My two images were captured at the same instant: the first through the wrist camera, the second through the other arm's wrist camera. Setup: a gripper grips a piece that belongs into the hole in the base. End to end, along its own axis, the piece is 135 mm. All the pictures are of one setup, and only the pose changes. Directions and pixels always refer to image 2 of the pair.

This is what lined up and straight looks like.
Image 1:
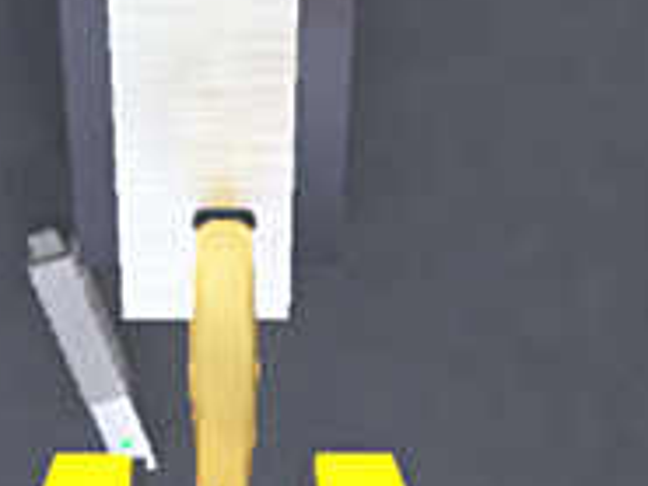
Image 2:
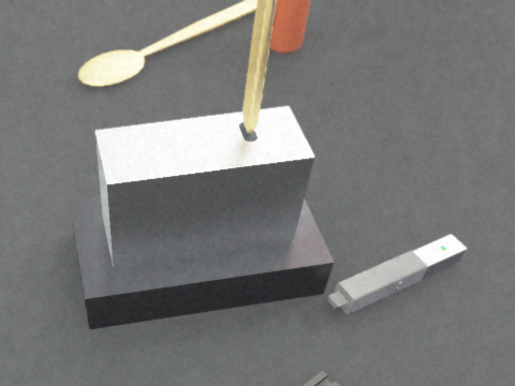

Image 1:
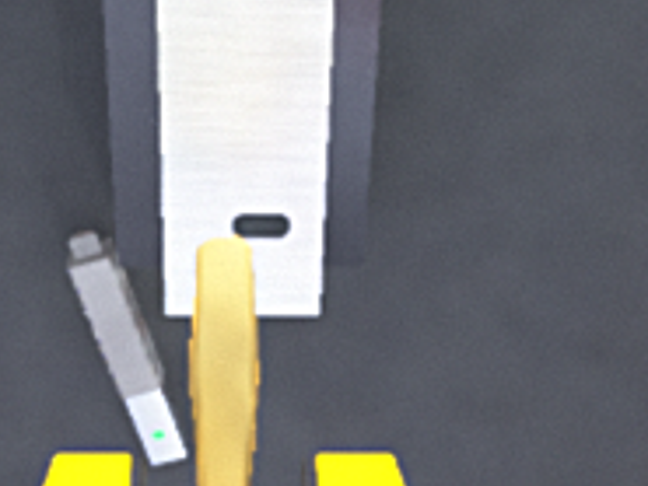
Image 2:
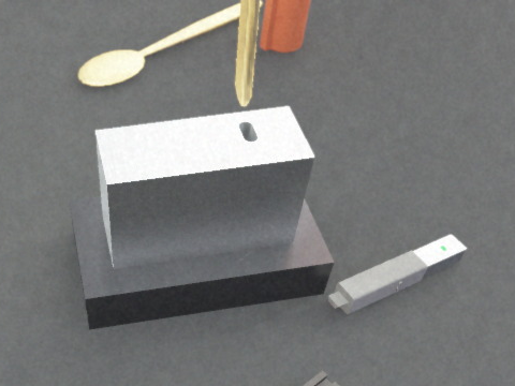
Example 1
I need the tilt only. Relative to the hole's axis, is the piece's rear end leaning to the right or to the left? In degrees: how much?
2° left

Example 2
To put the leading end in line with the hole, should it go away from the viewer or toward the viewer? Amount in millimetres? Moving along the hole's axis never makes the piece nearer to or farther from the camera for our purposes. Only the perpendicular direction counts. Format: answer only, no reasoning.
8.5 mm away

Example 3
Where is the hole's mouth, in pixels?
(248, 131)

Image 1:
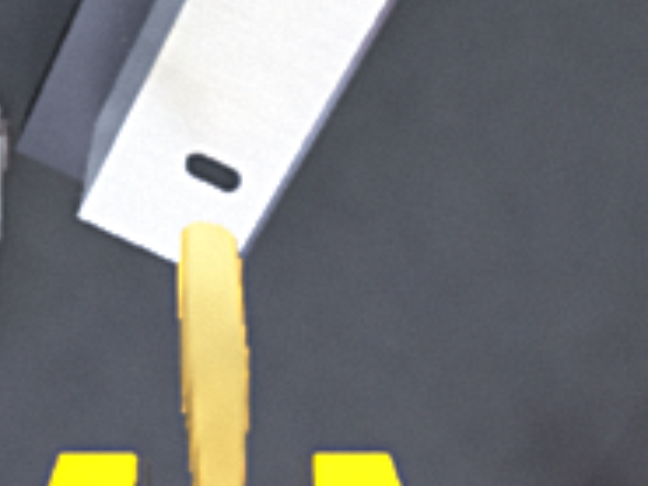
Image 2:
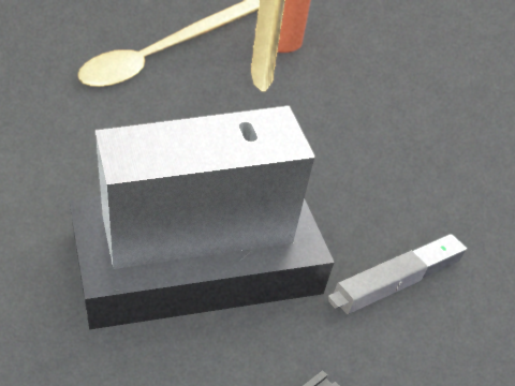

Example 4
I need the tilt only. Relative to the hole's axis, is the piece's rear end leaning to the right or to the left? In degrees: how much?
1° left

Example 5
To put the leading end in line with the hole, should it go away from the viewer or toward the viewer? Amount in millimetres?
0.7 mm toward

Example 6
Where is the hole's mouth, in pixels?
(248, 131)

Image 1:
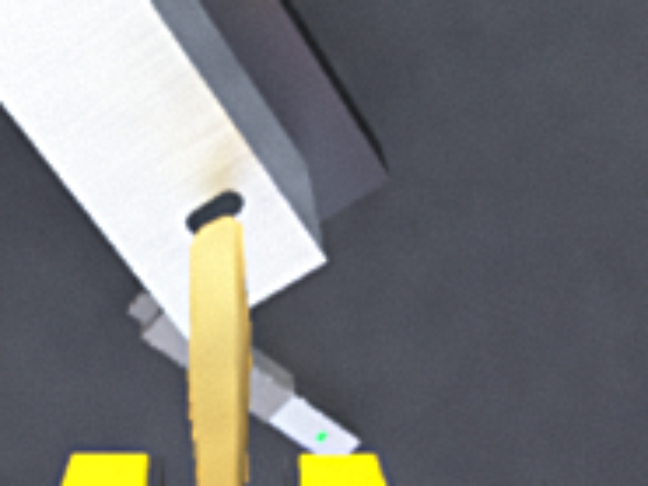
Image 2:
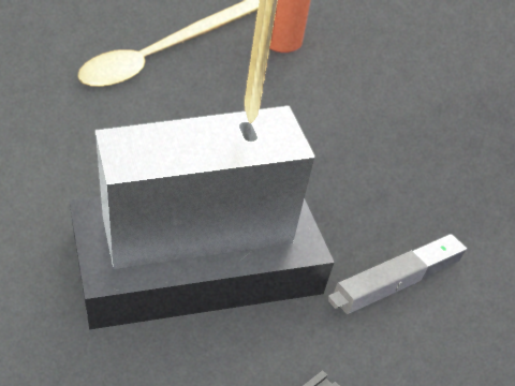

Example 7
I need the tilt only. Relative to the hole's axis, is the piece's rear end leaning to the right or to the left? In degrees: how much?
1° right

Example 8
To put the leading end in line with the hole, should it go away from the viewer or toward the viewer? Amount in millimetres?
0.2 mm toward

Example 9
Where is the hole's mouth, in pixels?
(248, 131)

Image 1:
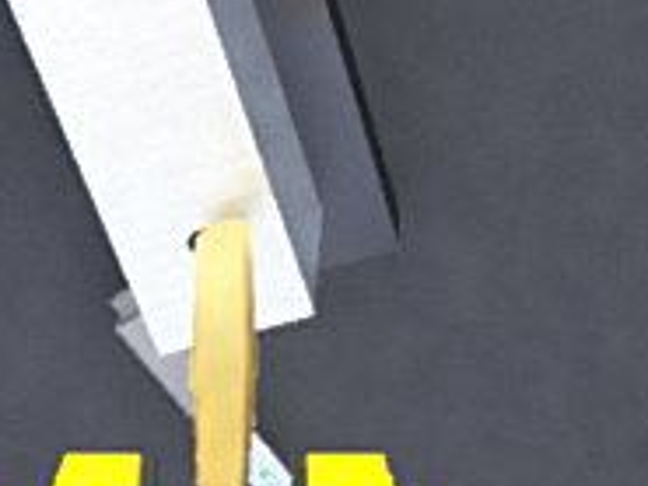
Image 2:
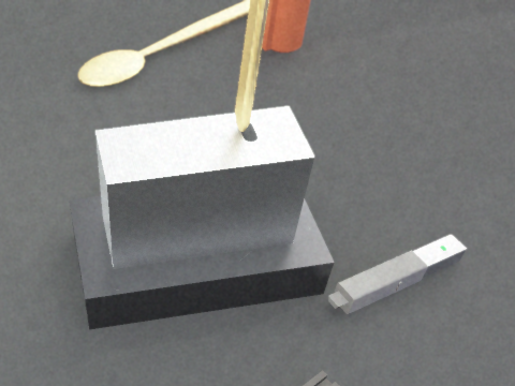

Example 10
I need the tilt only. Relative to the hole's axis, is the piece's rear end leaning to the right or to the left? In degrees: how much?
1° right

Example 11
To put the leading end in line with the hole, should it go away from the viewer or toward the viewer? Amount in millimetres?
1.0 mm toward

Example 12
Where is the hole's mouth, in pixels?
(248, 131)

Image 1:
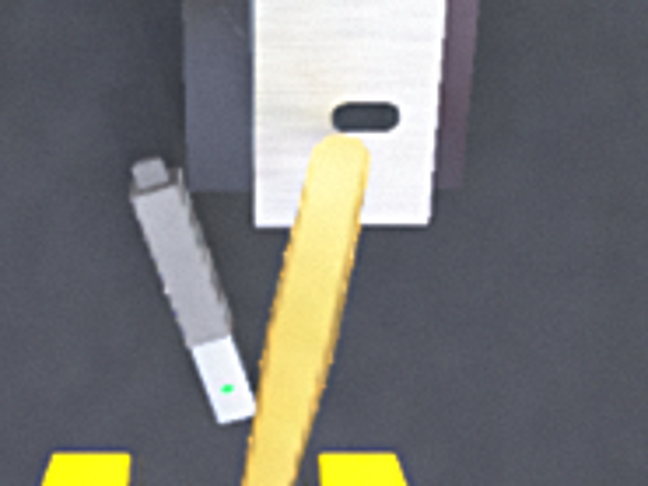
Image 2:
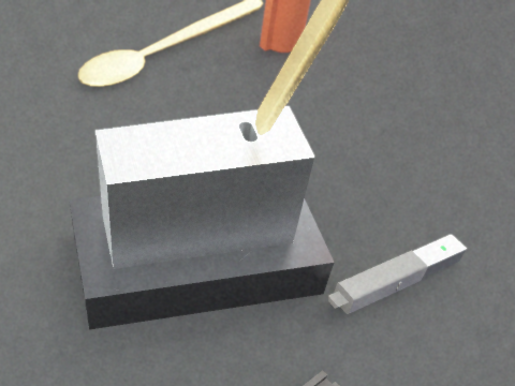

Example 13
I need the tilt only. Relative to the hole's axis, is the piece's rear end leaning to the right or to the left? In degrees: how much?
17° right

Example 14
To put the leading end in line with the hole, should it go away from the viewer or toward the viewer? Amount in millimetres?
2.4 mm away

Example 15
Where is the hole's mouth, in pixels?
(248, 131)
